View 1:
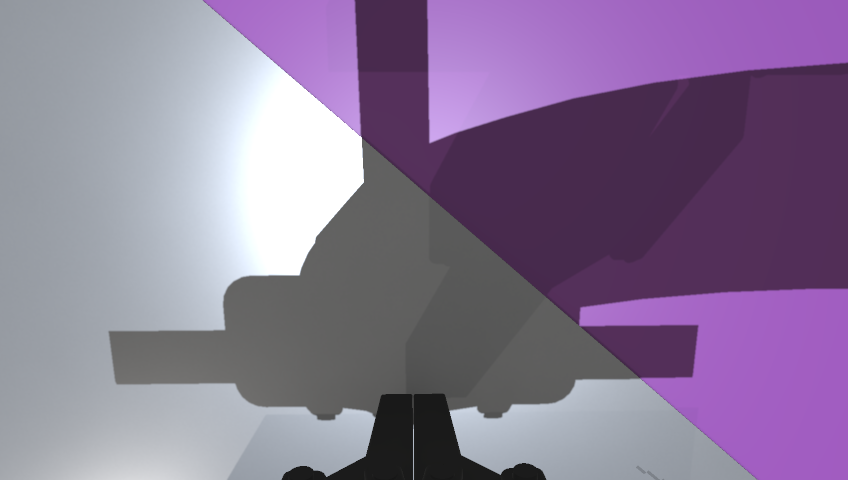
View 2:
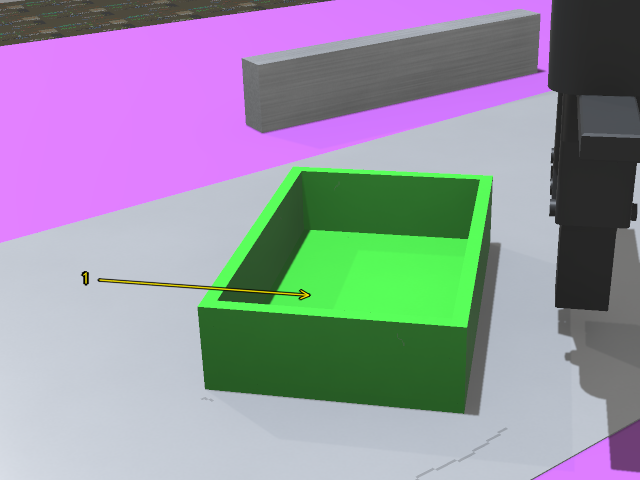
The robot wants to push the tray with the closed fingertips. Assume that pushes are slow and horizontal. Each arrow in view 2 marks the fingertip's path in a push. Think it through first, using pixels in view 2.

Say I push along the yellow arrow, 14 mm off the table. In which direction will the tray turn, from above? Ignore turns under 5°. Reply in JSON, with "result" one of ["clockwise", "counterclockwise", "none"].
Center of mass: (365, 281)
Path: (99, 280) to (308, 295)
Looking along the push, its line passes 20 mm right of the center of mass.
Pushing on the right turns it counterclockwise.
Answer: {"result": "counterclockwise"}
